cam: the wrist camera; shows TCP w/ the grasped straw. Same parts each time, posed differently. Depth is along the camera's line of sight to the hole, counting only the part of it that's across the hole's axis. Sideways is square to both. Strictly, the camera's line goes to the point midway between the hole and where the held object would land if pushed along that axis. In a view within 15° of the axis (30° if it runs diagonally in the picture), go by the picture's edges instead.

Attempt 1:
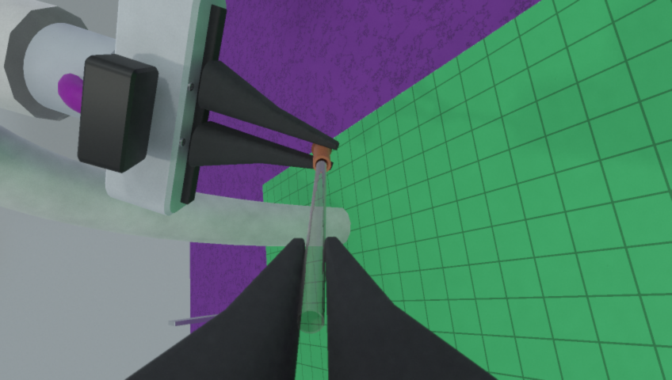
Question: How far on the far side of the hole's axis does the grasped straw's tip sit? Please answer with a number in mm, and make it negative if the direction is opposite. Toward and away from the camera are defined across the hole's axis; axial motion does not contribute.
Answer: -2.9

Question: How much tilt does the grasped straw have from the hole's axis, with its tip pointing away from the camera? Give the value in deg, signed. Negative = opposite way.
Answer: 5

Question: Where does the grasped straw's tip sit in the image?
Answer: (321, 165)

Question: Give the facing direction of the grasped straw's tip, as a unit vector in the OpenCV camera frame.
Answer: [-0.02, -0.30, 0.95]

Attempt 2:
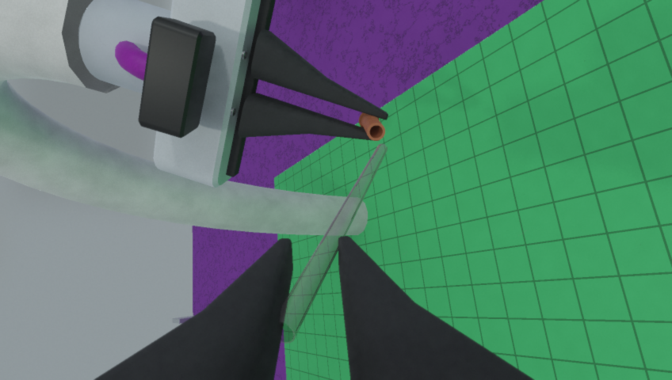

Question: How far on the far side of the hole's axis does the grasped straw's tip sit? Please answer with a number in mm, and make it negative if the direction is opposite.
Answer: 3.2

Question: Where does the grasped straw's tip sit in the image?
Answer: (382, 148)

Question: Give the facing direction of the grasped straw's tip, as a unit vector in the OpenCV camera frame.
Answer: [0.27, -0.39, 0.88]

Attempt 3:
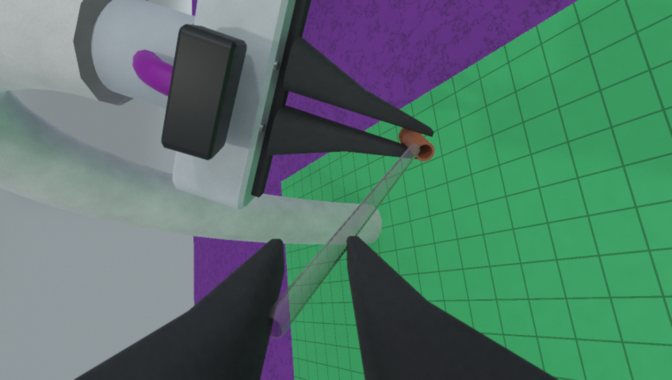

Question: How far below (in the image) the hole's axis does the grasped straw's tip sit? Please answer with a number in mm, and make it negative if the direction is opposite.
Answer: -1.8

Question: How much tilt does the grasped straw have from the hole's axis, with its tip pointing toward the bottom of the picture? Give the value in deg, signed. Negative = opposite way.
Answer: -2

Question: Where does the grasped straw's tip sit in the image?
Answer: (414, 149)

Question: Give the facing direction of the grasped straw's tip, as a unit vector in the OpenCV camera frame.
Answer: [0.41, -0.38, 0.83]

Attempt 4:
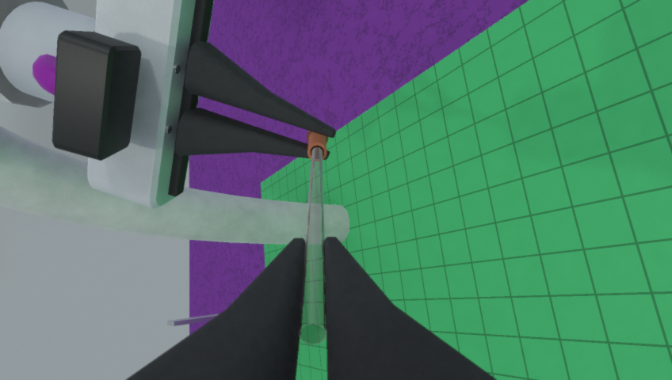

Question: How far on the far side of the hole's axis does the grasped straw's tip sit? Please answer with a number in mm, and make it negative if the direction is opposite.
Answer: 0.0

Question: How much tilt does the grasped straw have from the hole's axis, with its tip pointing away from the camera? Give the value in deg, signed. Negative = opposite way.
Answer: 0

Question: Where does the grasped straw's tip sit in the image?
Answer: (317, 152)

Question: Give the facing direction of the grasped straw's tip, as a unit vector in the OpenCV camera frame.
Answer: [-0.04, -0.37, 0.93]

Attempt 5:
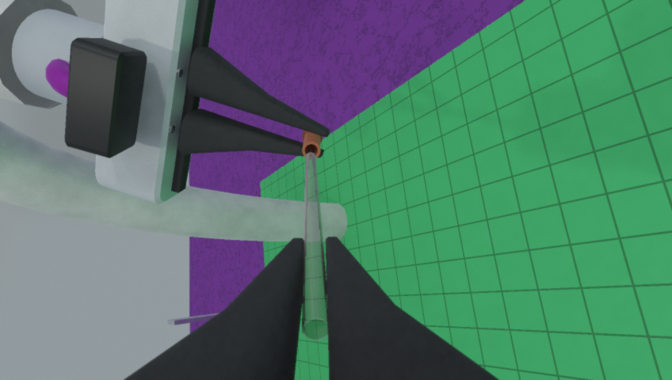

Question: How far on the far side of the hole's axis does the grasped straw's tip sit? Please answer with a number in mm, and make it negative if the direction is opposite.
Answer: 0.0

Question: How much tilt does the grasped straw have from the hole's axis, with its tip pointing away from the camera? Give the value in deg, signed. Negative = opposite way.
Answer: 2

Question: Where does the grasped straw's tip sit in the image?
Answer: (310, 157)

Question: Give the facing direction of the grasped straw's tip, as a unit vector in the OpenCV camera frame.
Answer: [-0.07, -0.35, 0.94]

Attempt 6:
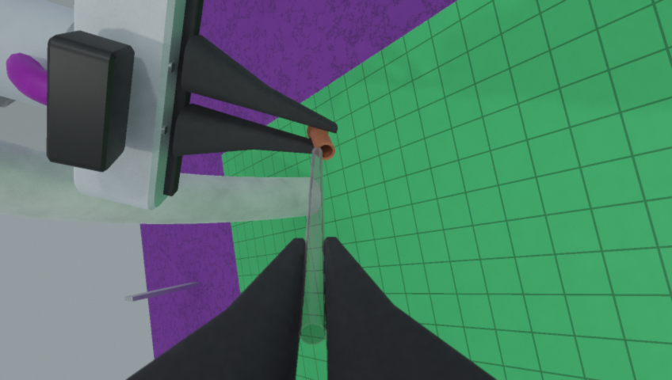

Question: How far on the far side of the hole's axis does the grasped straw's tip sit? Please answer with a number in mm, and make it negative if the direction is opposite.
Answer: -1.9

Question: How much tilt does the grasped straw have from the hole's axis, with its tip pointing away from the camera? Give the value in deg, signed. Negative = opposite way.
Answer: 8

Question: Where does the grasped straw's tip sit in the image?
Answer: (317, 152)

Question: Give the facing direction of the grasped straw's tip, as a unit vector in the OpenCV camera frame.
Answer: [-0.04, -0.37, 0.93]

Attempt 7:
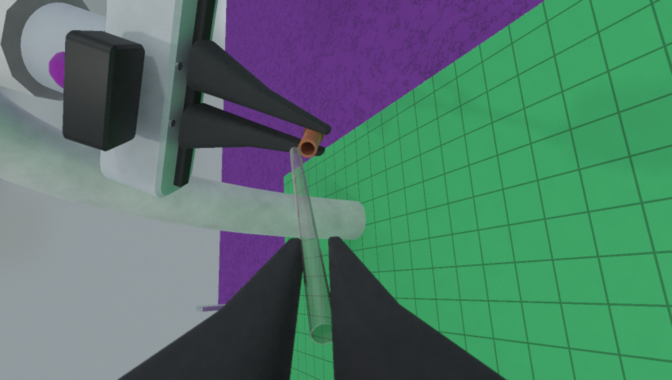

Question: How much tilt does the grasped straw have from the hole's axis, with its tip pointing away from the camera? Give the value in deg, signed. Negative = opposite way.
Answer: 5

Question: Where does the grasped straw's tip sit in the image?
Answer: (295, 152)

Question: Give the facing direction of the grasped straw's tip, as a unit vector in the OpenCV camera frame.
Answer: [-0.15, -0.37, 0.92]

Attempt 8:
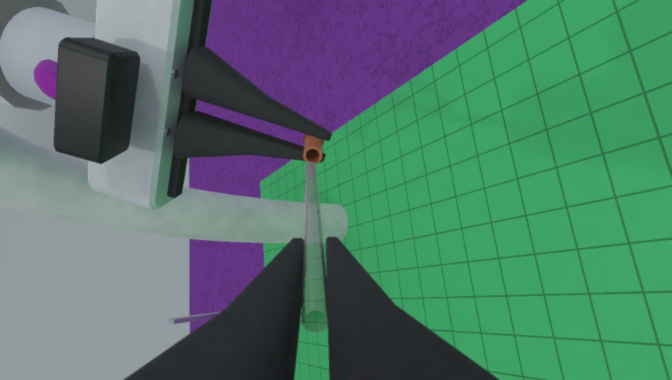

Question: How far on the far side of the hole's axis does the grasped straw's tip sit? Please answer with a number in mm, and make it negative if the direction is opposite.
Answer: 5.0

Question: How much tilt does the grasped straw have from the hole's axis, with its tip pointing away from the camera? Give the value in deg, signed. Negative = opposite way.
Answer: 5

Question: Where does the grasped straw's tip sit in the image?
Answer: (311, 166)

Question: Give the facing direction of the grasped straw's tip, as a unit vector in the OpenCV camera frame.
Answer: [-0.07, -0.30, 0.95]
